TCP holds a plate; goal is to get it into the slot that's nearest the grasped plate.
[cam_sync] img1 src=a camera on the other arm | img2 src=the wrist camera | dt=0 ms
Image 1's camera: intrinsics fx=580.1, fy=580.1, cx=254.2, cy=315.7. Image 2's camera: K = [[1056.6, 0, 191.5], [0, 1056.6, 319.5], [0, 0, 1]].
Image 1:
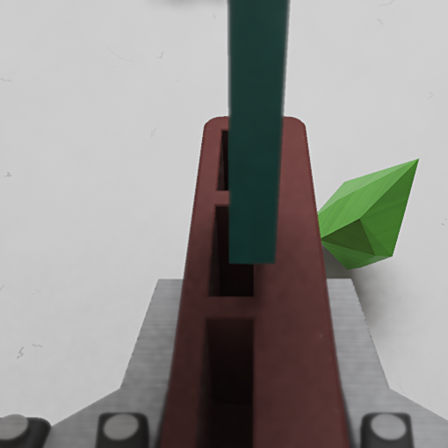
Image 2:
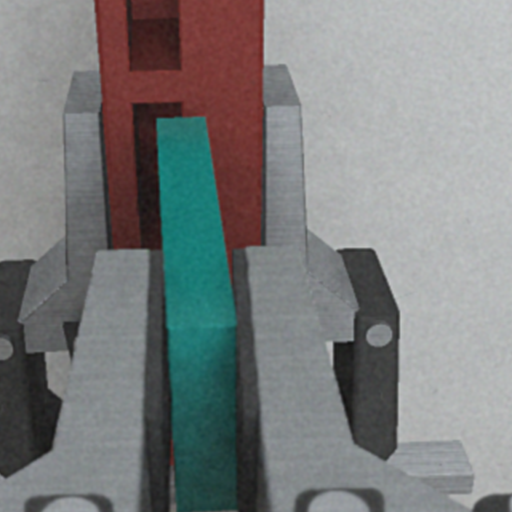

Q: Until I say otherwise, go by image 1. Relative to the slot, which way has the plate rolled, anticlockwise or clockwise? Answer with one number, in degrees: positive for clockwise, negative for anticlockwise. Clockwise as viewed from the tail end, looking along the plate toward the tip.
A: 0

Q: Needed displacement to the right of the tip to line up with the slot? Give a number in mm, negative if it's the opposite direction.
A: -3.4

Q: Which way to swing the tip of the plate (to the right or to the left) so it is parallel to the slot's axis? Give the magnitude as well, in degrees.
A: 1° right

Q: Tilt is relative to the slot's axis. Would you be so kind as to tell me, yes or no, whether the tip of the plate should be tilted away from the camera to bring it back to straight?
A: Yes

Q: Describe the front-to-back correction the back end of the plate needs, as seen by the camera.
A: Leaning toward the camera
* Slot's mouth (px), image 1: (232, 245)
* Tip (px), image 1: (252, 219)
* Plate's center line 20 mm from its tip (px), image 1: (255, 99)
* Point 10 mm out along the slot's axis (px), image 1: (231, 195)
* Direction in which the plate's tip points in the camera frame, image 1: [-0.02, 0.75, 0.66]
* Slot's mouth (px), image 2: (160, 181)
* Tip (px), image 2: (183, 197)
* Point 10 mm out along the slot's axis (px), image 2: (160, 214)
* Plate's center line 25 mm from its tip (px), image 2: (191, 284)
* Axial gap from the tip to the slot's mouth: 5.3 mm
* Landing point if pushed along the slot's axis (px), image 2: (182, 179)
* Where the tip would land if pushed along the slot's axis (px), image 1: (252, 245)
